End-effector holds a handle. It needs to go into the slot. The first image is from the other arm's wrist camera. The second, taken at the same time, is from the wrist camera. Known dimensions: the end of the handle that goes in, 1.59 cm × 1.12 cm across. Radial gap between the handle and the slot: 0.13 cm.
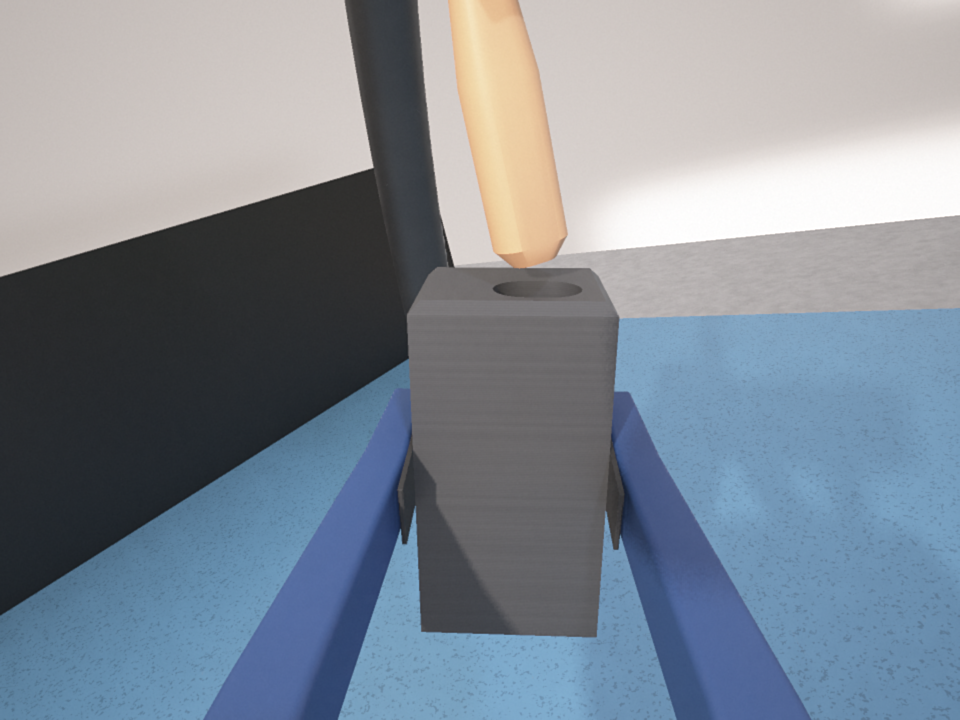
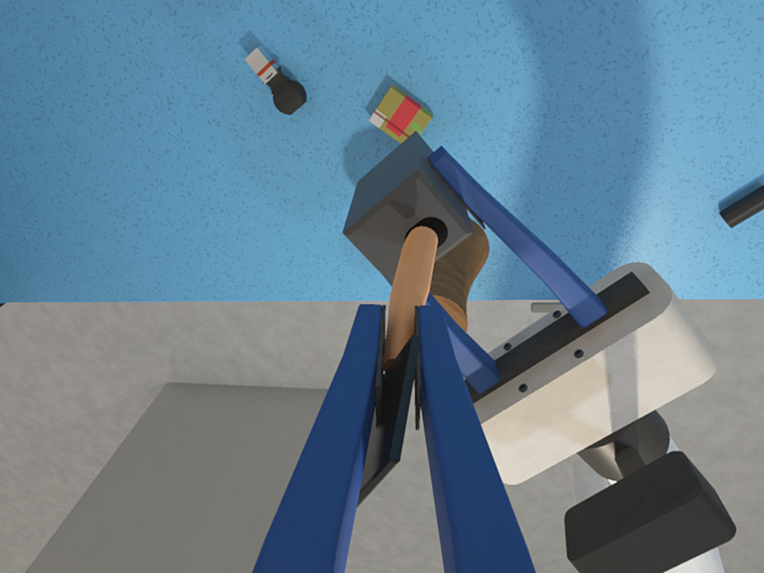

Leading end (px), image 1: [534, 260]
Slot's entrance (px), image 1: [537, 288]
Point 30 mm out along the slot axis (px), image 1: [541, 135]
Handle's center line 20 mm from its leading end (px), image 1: [514, 163]
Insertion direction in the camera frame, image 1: [0.00, 0.94, 0.35]
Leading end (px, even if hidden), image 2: [421, 238]
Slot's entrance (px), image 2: [426, 236]
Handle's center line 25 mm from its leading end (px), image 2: [413, 275]
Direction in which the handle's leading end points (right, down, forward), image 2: [0.17, -0.59, 0.79]
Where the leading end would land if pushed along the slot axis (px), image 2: [420, 233]
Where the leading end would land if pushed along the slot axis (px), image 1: [533, 286]
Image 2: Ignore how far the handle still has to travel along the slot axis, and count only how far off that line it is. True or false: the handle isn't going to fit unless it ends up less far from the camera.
False
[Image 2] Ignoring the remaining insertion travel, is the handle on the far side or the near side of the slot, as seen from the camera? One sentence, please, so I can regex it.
It is on the near side.
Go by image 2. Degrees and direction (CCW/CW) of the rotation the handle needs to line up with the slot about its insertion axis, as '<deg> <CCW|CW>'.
22.3 CW
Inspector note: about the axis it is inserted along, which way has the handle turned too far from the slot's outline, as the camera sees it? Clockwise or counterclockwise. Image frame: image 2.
counterclockwise
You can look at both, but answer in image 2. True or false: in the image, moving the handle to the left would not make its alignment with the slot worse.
False
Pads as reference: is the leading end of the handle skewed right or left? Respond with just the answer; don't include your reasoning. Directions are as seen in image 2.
Right
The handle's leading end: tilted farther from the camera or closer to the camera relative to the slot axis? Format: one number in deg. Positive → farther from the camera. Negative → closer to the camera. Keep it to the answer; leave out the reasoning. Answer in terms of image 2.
-9.3
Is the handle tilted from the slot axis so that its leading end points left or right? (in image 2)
Right
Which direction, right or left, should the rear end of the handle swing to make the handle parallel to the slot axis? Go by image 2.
Right
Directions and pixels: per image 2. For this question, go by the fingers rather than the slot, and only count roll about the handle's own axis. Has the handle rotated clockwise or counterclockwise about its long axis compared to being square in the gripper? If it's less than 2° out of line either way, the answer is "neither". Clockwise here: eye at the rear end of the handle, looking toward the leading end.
Clockwise
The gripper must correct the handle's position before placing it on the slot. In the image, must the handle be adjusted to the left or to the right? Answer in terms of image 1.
To the right
